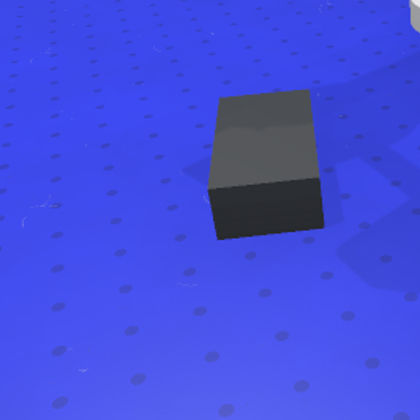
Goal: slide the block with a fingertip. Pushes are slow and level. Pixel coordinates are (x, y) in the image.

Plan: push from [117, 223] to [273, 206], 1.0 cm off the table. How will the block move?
It slides, and turns counterclockwise by about 30° (seen from above).
